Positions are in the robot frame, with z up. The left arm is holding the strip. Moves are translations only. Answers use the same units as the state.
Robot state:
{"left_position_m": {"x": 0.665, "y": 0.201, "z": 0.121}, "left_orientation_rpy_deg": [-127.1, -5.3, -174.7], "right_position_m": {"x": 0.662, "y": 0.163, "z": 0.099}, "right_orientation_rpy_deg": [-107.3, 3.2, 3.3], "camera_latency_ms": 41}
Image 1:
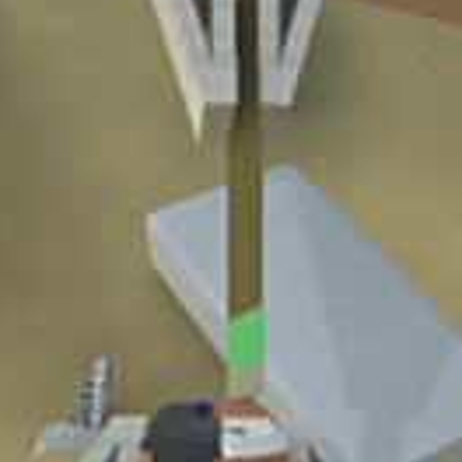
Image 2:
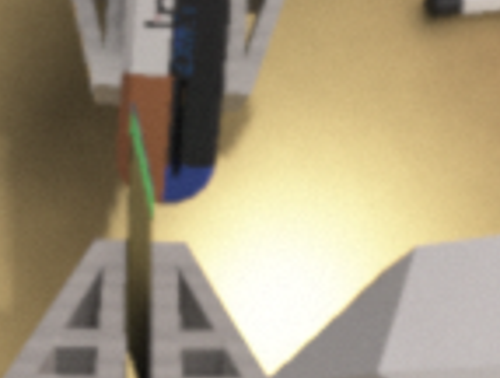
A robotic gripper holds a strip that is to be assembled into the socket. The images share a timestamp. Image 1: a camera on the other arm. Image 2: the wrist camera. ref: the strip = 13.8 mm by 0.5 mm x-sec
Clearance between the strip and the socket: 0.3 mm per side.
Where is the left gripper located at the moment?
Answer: {"x": 0.665, "y": 0.201, "z": 0.121}
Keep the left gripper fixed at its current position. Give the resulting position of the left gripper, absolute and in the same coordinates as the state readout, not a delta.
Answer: {"x": 0.665, "y": 0.201, "z": 0.121}
